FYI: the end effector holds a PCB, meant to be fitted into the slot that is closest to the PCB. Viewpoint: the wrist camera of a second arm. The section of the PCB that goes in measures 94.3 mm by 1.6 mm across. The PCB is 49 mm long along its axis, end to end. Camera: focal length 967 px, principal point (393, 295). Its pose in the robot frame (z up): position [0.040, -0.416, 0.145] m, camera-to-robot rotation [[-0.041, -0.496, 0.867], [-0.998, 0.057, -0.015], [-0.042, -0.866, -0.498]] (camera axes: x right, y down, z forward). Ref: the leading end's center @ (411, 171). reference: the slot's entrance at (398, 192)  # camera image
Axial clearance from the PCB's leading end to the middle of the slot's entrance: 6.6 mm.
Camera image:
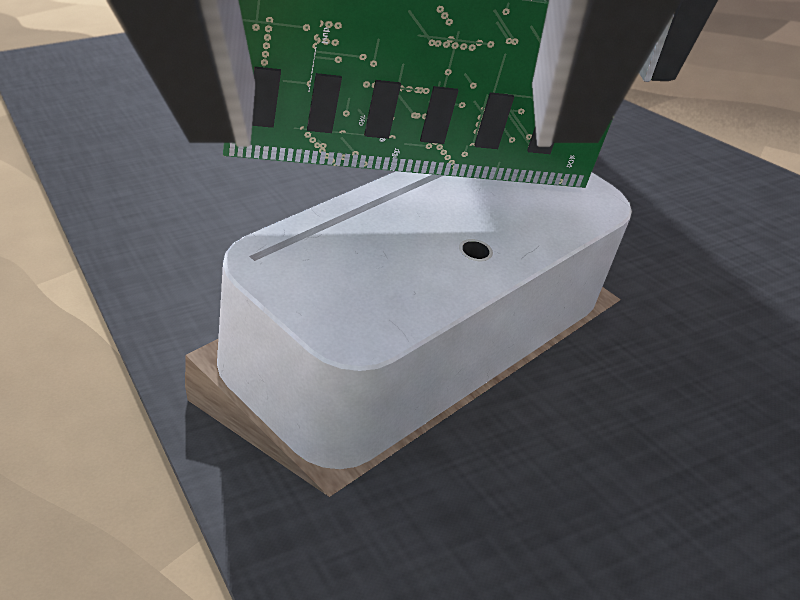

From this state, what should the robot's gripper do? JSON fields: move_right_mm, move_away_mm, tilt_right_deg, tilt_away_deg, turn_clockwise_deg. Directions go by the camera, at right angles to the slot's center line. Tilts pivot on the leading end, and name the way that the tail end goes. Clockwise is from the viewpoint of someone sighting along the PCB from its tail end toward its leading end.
{"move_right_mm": -2.3, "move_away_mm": -1.0, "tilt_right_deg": -2, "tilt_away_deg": -1, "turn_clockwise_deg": -37}
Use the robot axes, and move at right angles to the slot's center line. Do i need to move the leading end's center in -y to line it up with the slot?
No
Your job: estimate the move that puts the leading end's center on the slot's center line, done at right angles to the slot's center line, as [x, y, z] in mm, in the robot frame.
[-0.7, 2.4, 0.3]
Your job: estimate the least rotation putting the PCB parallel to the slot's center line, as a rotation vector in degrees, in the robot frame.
[-2, 0, -1]
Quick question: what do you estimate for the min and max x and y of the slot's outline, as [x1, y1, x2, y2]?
[255, 141, 512, 258]
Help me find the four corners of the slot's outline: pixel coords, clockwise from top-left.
(255, 253), (507, 141), (512, 144), (261, 258)
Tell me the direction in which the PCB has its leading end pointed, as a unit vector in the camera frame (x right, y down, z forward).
[-0.19, 0.74, 0.64]
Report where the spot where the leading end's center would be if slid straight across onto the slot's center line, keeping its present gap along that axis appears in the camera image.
(402, 171)
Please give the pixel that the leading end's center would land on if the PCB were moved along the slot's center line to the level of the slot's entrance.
(407, 192)
